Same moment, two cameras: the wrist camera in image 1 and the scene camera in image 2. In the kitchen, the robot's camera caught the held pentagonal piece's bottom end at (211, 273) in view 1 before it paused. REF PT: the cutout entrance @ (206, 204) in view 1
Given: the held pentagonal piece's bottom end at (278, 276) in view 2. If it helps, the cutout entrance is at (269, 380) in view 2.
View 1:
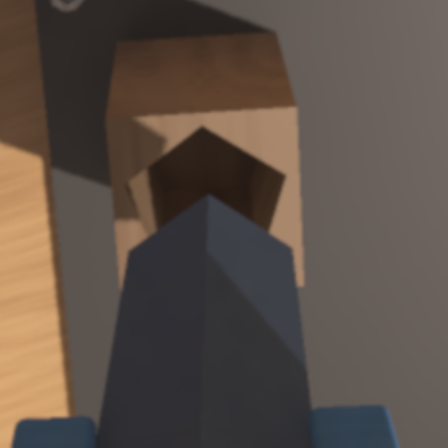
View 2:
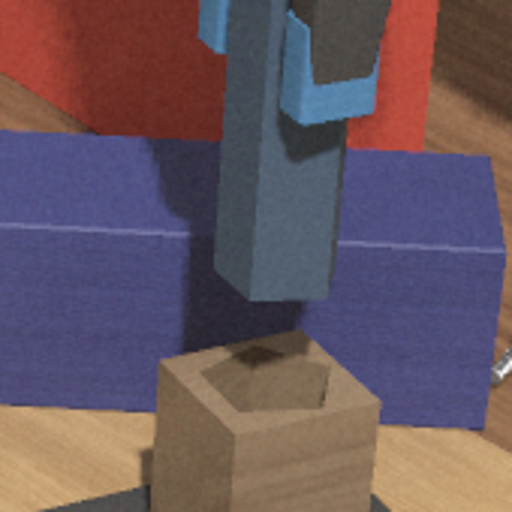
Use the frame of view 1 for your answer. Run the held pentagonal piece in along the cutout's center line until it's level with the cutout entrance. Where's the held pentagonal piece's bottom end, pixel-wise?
(206, 203)
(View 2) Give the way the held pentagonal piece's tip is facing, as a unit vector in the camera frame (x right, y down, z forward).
[-0.04, 0.87, 0.50]
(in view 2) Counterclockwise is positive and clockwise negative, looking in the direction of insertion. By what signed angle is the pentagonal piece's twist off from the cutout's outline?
-2°
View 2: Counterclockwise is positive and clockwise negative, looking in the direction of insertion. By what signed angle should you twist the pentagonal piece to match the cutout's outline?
+2°
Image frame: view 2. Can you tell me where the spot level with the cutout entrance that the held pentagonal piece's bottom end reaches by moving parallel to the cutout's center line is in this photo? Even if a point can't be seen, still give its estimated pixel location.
(269, 380)
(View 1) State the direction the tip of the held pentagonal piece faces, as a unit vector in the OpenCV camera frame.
[0.03, -0.25, 0.97]
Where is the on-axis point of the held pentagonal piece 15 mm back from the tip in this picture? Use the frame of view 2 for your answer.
(285, 190)
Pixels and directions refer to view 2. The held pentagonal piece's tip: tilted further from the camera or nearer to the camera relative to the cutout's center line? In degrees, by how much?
3° nearer
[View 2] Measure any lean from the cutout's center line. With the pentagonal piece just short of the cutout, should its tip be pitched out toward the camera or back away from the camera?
Back away from the camera
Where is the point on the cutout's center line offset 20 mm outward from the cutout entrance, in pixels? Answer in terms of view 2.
(278, 272)
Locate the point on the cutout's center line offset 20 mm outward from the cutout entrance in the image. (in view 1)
(211, 278)
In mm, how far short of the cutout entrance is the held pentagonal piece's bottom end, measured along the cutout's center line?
19 mm
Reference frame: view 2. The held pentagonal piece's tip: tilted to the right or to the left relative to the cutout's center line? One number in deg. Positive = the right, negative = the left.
0
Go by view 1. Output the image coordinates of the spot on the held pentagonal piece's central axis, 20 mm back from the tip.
(208, 366)
